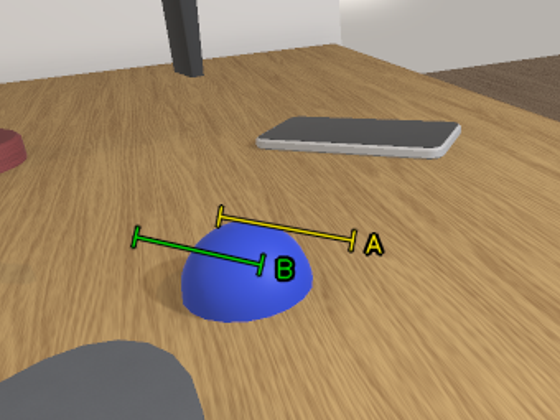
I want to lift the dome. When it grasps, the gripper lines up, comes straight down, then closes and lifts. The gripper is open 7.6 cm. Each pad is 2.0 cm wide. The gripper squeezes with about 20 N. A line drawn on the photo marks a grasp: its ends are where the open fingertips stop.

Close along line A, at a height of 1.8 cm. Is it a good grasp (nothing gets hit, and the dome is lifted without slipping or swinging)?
No.
